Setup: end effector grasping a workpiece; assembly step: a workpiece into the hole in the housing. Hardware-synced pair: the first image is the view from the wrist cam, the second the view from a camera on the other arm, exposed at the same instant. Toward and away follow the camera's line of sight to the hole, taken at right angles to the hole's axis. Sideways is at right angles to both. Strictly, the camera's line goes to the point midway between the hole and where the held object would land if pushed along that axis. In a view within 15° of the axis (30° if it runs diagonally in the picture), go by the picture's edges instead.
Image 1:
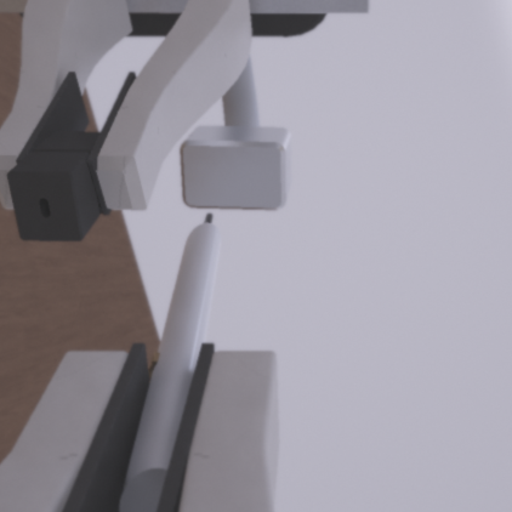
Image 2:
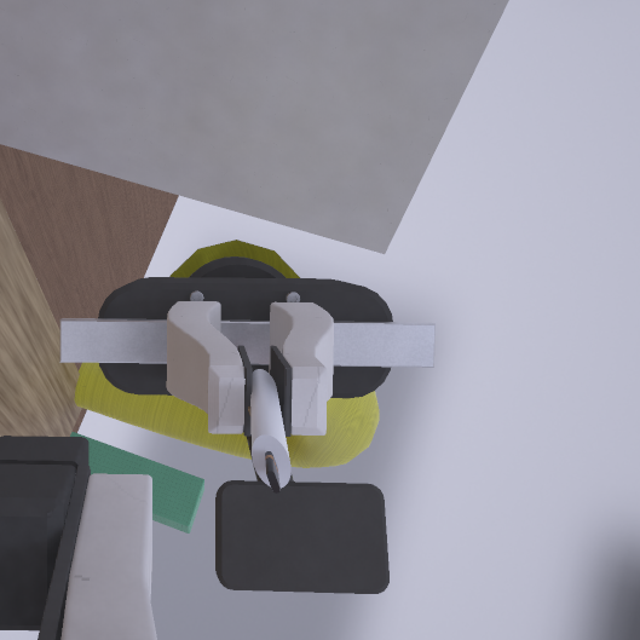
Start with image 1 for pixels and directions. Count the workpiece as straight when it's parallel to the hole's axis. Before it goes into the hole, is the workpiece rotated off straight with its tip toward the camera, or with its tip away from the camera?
It's rotated with its tip away from the camera.

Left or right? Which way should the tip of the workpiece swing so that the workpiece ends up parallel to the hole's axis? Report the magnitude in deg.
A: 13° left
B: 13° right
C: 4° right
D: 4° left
C

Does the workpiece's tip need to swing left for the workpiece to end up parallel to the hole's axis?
no

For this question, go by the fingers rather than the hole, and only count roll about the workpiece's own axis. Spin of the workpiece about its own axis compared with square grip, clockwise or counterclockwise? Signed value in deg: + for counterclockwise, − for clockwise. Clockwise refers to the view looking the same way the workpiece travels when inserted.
-21

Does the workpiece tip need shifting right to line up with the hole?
no

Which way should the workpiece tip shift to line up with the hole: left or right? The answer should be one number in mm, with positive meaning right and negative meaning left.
-26.8

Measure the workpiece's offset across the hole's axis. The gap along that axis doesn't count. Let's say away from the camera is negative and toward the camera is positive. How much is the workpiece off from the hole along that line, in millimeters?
+20.4 mm

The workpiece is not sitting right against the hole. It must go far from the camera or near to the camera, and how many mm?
Far from the camera, by 20.4 mm.

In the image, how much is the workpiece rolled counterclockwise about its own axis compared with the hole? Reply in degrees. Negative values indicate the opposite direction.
-22

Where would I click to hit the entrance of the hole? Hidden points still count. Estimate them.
[44, 208]

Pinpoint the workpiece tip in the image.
[207, 220]

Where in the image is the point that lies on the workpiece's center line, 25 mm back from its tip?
[192, 296]

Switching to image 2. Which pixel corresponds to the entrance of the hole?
[44, 488]

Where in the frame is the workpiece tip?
[273, 482]

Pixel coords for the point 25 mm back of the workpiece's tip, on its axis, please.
[268, 433]

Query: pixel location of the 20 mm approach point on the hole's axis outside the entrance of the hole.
[66, 444]

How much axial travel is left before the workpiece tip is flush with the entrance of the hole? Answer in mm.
6.9 mm

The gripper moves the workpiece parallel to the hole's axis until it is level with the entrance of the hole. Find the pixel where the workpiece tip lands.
[280, 500]

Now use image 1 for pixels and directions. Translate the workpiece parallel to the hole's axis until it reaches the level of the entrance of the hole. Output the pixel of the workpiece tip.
[214, 204]
